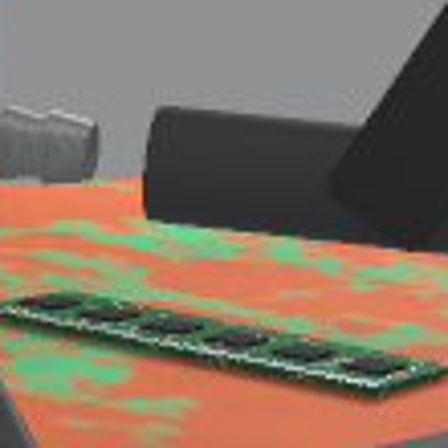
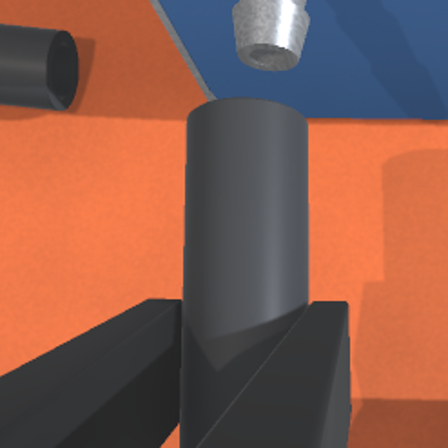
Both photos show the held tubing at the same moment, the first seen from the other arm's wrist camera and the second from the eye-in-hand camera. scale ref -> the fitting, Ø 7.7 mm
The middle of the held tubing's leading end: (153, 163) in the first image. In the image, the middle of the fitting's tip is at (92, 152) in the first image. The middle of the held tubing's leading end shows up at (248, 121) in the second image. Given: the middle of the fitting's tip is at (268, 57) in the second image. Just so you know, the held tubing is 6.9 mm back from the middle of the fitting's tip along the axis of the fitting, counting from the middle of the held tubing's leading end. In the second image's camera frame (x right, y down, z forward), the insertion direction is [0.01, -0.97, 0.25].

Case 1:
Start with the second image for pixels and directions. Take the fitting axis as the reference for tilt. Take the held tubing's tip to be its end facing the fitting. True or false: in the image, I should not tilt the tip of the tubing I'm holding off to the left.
True

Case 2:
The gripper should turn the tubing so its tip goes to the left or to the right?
So the tip goes to the right.

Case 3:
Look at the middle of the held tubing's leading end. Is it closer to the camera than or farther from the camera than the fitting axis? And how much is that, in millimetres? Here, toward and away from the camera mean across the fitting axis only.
farther, 0.5 mm

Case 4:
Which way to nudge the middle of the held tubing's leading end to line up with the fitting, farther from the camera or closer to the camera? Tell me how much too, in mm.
closer, 0.5 mm
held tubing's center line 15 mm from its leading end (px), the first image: (304, 179)
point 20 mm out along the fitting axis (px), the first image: (287, 175)
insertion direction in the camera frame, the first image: [-0.93, -0.13, 0.34]
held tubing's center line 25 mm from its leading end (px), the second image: (245, 368)
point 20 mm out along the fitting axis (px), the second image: (254, 248)
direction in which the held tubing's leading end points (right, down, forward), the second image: [-0.05, -0.97, 0.25]
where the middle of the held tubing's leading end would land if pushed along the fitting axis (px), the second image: (252, 58)
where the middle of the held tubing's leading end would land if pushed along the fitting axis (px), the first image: (87, 155)

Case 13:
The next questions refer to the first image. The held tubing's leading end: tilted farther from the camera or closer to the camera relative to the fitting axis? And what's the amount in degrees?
closer, 4°

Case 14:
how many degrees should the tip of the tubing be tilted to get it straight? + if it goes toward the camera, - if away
-4°
